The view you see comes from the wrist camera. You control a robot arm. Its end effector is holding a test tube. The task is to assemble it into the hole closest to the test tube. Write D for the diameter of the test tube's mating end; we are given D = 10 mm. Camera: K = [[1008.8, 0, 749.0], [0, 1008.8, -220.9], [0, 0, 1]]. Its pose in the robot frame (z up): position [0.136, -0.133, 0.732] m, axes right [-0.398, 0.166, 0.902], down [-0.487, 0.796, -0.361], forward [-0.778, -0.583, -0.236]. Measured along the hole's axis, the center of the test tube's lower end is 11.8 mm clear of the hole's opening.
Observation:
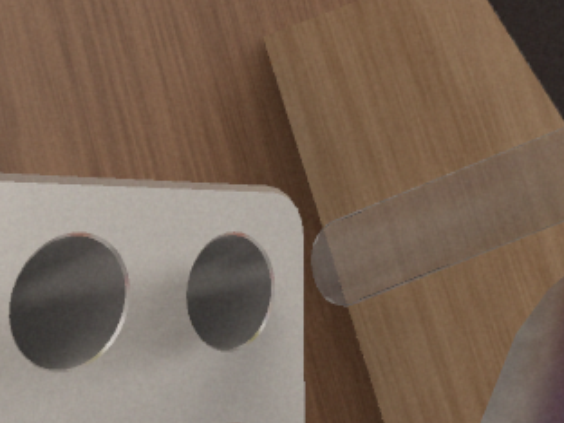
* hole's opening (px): (232, 290)
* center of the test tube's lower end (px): (336, 264)
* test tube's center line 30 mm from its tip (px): (553, 178)
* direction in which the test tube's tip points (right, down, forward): [-0.91, 0.40, 0.13]
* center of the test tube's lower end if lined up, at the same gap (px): (311, 266)
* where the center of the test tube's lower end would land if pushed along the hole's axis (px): (259, 288)
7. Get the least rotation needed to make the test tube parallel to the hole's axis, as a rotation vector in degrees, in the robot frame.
[-5, 4, 0]
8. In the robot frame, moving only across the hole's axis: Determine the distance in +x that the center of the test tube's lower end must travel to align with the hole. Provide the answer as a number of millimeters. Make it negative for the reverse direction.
4
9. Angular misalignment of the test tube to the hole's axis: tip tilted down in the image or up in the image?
down
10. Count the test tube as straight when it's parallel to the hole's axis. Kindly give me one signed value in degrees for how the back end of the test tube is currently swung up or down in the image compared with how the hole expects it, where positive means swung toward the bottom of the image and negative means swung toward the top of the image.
-4°
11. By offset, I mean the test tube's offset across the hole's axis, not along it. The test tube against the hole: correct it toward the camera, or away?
toward the camera
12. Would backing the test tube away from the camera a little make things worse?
Yes
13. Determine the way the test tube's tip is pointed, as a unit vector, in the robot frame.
[0.07, 0.10, -0.99]
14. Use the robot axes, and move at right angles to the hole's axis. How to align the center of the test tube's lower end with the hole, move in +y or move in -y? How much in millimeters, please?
+y, 1 mm
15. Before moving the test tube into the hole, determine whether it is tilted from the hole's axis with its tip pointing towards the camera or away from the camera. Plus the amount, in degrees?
towards, 5°
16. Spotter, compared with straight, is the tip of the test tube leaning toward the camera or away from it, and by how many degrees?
Toward the camera, 5°
